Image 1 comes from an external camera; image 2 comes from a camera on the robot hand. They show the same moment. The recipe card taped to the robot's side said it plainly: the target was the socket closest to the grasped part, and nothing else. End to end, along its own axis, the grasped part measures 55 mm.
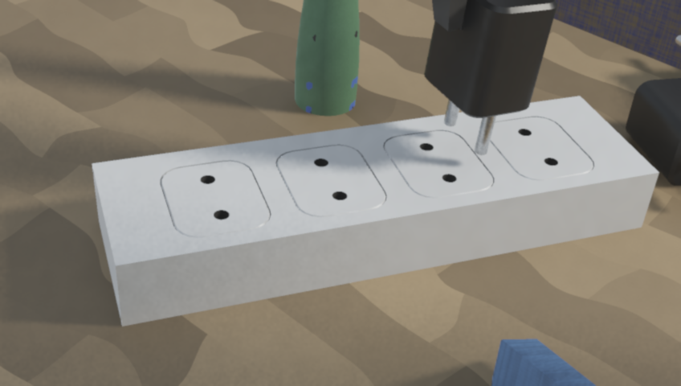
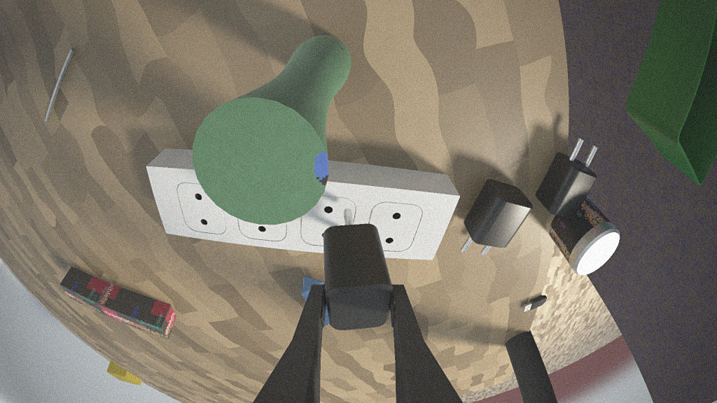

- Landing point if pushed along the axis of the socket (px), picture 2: [347, 219]
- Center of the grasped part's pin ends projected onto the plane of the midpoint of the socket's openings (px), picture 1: [462, 150]
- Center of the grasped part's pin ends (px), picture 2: [347, 224]

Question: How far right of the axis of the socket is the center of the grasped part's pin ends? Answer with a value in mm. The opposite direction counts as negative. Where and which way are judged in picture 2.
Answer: 12

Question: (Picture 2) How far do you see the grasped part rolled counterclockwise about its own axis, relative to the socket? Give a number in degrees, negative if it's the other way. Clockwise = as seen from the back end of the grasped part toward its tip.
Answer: 8
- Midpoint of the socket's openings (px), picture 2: [327, 223]
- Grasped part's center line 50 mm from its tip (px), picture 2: [358, 301]
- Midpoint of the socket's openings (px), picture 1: [437, 162]
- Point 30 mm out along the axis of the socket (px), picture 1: [449, 84]

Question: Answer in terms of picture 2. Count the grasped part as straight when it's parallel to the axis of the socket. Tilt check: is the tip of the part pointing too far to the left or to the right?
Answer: left

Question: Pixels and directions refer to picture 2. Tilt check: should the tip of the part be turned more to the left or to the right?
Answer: right
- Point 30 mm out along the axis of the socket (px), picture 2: [324, 262]
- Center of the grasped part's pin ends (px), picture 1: [464, 138]
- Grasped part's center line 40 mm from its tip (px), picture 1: [489, 31]

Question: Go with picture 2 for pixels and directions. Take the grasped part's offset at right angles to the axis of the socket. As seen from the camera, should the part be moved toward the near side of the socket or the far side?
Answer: far

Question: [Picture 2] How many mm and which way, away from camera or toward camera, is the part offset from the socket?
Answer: 3 mm toward the camera.

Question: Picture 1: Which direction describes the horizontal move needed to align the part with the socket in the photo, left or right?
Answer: Left

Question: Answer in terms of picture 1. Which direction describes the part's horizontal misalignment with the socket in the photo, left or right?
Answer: Right
